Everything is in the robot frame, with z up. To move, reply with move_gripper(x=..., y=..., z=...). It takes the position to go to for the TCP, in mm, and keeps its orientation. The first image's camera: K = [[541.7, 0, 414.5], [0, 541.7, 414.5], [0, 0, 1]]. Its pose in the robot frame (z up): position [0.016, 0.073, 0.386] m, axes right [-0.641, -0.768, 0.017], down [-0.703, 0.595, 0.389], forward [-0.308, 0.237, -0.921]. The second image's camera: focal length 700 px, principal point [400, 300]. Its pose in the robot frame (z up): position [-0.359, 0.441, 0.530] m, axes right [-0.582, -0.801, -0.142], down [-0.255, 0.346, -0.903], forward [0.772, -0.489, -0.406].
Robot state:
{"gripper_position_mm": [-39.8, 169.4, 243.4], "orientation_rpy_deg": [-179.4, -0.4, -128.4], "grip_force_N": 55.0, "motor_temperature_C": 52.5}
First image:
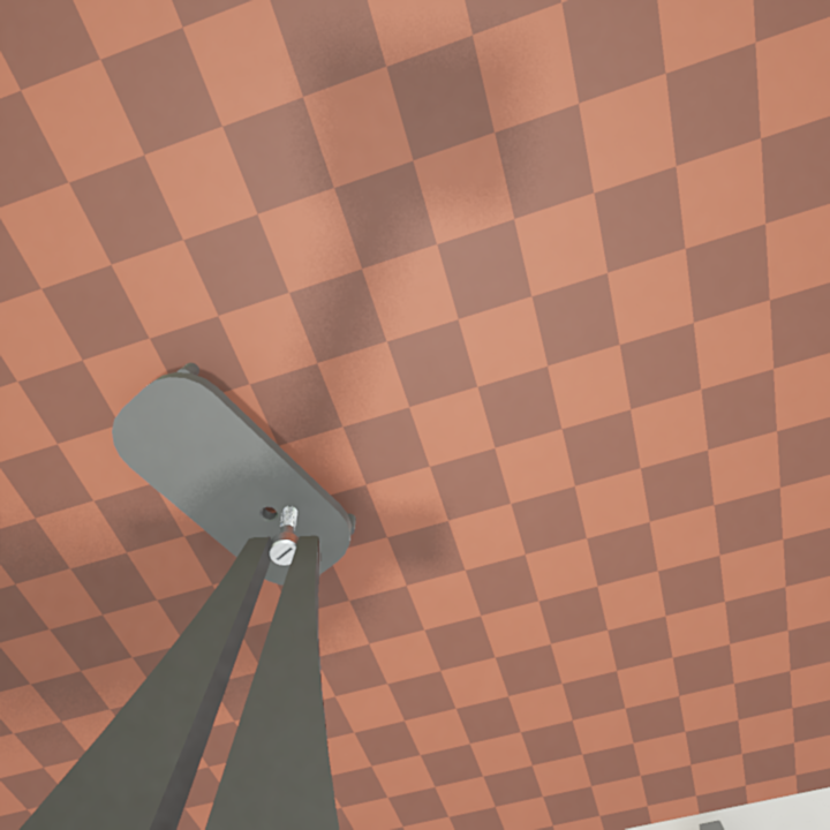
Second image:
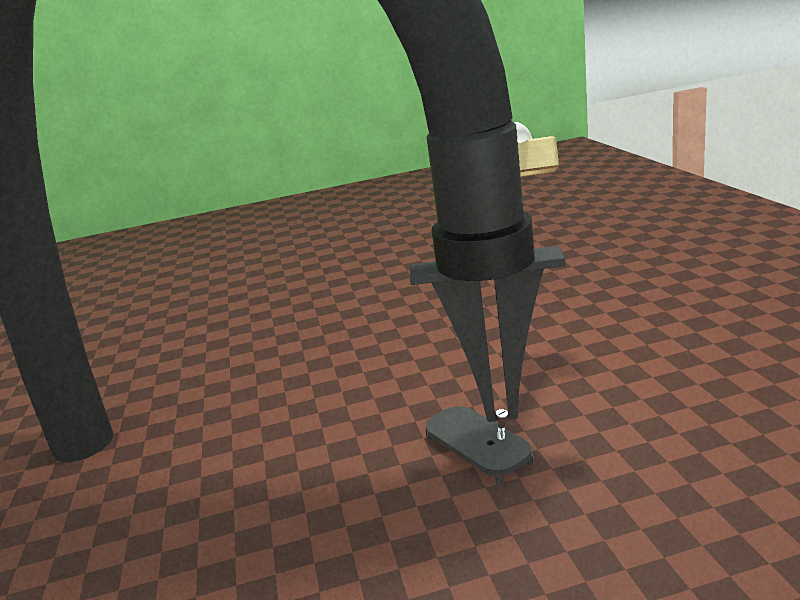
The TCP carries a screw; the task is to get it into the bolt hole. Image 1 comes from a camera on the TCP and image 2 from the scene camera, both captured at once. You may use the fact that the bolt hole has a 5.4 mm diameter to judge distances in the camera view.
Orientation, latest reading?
[-179.4, -0.4, -128.4]
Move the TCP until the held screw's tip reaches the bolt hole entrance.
move_gripper(x=-36.4, y=176.7, z=241.5)
